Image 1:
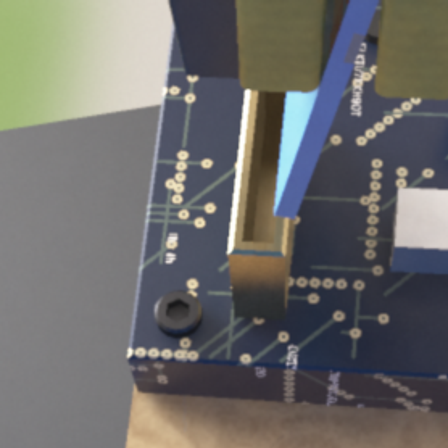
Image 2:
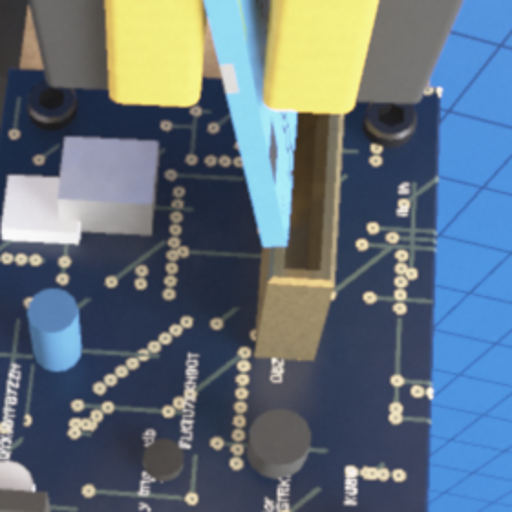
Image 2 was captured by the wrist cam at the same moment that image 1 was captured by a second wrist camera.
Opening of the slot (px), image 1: [268, 137]
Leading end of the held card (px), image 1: [293, 120]
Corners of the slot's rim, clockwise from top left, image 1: [263, 38], [293, 39], [273, 243], [241, 241]
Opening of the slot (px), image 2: [309, 150]
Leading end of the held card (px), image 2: [284, 127]
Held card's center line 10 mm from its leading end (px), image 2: [270, 52]
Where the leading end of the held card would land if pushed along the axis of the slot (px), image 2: [280, 148]
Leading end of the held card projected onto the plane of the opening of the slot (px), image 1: [293, 139]
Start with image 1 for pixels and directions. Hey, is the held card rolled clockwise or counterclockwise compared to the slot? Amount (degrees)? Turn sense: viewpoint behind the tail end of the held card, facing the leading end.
0.4° clockwise
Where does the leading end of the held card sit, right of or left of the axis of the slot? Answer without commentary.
Right
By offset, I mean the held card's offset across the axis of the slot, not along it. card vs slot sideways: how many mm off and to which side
3 mm, right
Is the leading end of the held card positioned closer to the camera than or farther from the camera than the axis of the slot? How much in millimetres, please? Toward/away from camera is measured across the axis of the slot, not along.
0 mm
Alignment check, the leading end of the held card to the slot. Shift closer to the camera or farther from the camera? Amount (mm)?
0 mm
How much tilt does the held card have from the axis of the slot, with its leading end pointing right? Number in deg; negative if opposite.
-12.9
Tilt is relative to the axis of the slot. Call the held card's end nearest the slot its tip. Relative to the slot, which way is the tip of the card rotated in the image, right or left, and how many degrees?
Left, 12.9 degrees
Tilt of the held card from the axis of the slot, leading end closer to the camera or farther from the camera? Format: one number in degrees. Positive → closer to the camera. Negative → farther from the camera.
2.2
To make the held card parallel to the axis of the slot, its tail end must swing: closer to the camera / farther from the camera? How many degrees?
2.2° closer
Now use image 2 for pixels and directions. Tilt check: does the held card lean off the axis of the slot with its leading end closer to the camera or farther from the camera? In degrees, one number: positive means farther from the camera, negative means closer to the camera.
4.7
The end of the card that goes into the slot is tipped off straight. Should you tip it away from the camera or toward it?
toward
